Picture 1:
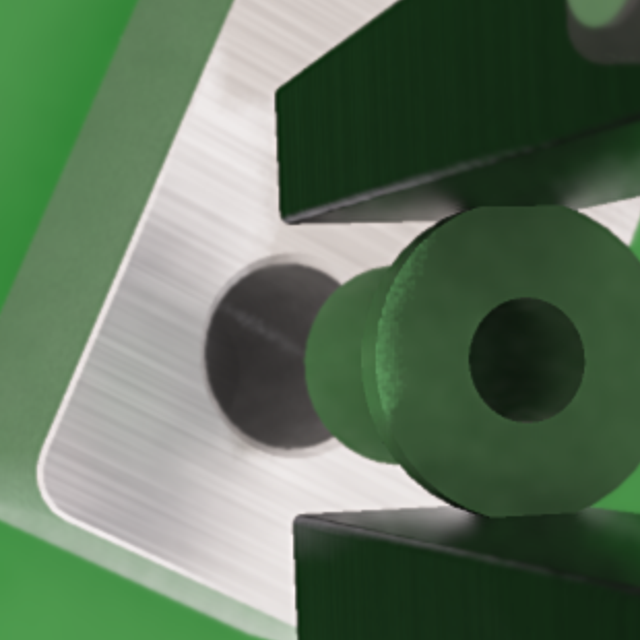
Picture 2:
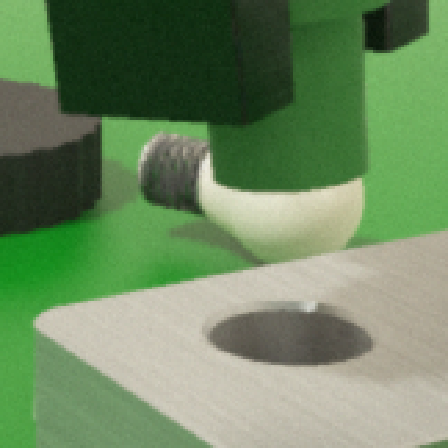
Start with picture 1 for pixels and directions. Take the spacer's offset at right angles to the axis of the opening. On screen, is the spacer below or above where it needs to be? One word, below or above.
below

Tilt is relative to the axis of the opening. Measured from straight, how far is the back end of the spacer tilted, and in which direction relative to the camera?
5.9°, toward the camera

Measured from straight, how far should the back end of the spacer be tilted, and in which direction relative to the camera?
5.9°, away from the camera
